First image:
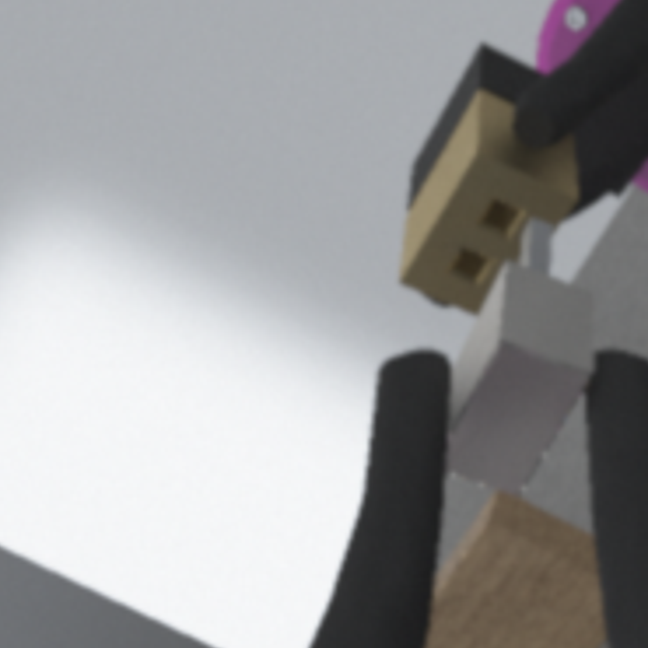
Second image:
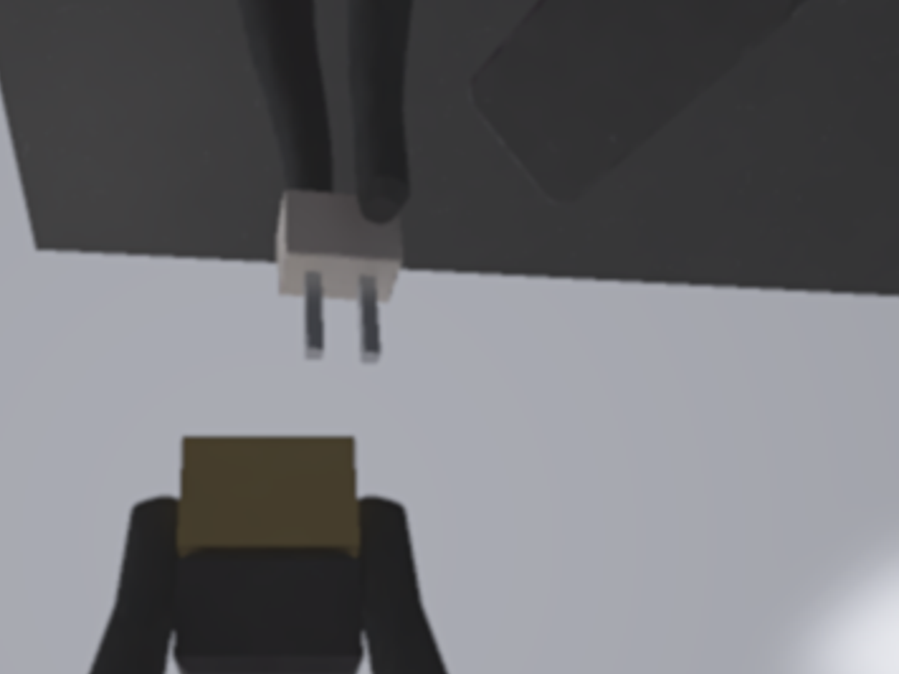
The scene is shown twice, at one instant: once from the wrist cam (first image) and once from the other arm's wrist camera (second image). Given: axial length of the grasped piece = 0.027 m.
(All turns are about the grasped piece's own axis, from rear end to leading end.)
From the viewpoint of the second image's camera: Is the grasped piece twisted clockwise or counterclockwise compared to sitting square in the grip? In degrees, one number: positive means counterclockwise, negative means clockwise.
+23
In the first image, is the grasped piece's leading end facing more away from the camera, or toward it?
Away
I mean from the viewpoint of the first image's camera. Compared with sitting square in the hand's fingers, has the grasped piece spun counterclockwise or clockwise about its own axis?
Clockwise
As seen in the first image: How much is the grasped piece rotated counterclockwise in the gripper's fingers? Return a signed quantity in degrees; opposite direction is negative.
-23
